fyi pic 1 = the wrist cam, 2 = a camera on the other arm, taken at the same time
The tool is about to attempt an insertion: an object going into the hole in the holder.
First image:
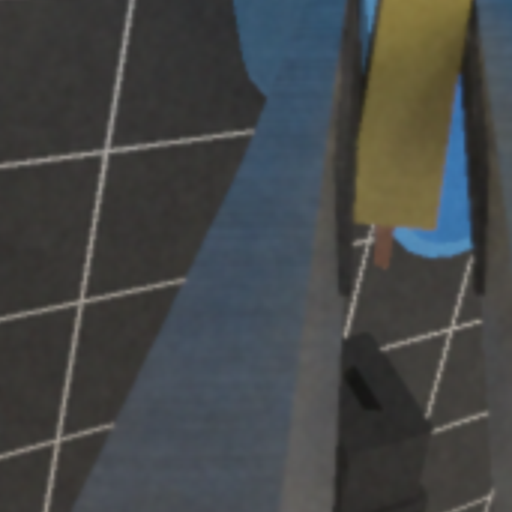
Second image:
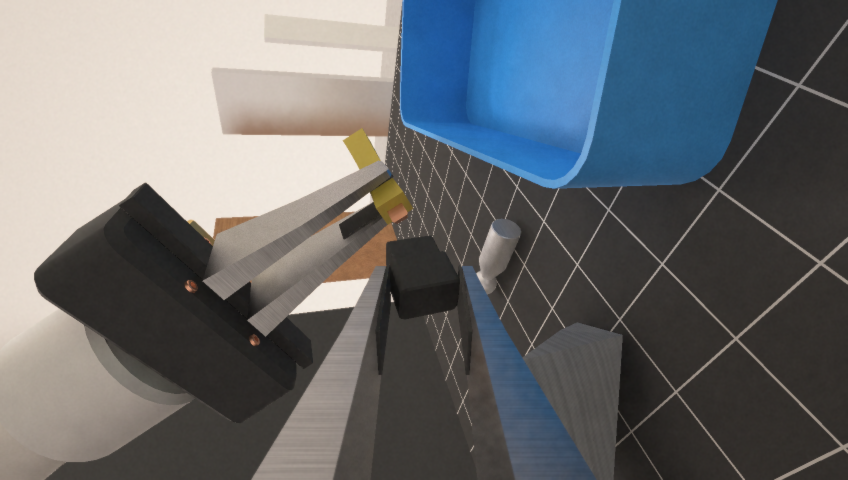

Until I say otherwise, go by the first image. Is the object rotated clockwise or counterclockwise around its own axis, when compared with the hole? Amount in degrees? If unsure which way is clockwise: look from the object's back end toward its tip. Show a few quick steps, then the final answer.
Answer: Across its tip, its midline runs from [374, 249] to [386, 250]
Matched to the hole, that would run from [374, 251] to [386, 248]
So it's rolled about 29° clockwise
Answer: 29 deg clockwise
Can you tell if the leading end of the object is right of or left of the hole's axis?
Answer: Left
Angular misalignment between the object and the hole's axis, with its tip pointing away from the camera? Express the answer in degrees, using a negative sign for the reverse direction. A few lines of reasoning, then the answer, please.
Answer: Tip at [380, 250]
30 mm back along its center line: [418, 18]
If it were straight, that would be at [434, 11]
The difference has a component of 9.3 px closer to the camera
At about 4.26 px/mm, that's 9.3 / 4.26 = 2.2 mm
Its back end leans asin(2.2 / 30) = 4° that way, so its tip points farther from the camera
Answer: 4
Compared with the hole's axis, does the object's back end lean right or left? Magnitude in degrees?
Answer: 3 deg left
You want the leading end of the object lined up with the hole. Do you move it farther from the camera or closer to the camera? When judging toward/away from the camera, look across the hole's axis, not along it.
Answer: Closer
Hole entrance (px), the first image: [360, 389]
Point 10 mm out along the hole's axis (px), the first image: [376, 319]
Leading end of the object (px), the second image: [401, 219]
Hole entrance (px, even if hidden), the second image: [409, 250]
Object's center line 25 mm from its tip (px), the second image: [384, 189]
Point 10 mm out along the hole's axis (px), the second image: [401, 232]
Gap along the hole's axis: 17.8 mm
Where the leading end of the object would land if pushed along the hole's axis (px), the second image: [414, 249]
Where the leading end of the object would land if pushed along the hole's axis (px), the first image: [352, 376]
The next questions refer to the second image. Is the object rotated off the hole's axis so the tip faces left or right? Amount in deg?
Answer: 3 deg right
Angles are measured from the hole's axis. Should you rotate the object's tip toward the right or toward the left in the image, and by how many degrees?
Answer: Toward the left, 3°
